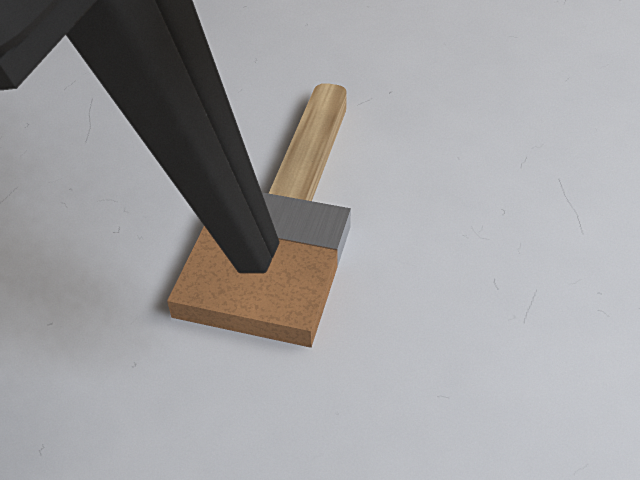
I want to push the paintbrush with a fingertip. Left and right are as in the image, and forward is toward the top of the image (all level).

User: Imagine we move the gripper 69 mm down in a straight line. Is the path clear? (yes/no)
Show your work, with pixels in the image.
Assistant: Path of the gripper's tip: (260, 259) to (273, 377)
Height above the table: 88 mm to 19 mm
Nothing is in the way.
Answer: yes
